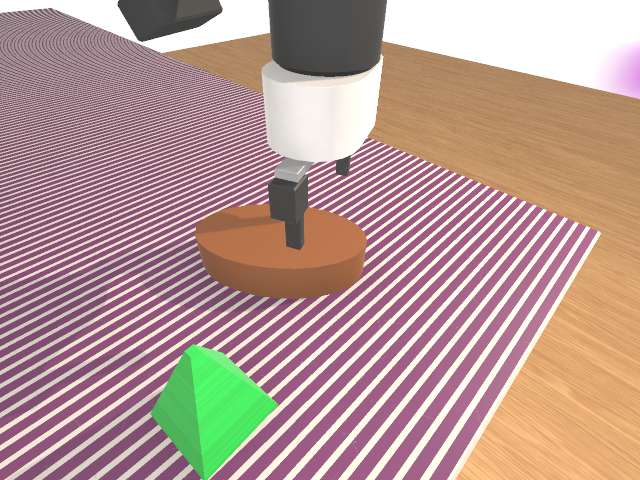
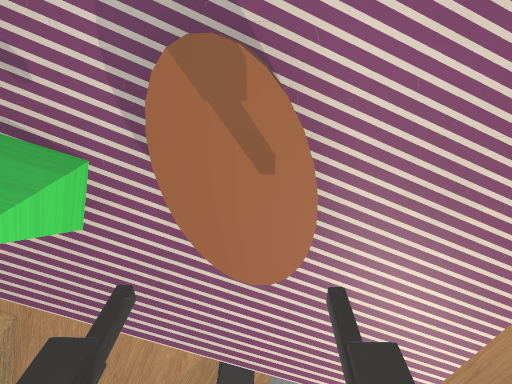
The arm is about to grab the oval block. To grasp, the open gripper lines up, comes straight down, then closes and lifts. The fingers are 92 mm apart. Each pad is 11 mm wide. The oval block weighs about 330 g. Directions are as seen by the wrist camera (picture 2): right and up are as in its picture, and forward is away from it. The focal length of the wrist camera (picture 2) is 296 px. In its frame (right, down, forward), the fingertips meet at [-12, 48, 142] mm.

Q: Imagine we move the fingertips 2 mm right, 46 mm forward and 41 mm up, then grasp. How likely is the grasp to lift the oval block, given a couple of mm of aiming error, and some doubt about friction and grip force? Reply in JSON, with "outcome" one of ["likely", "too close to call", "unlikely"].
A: {"outcome": "too close to call"}
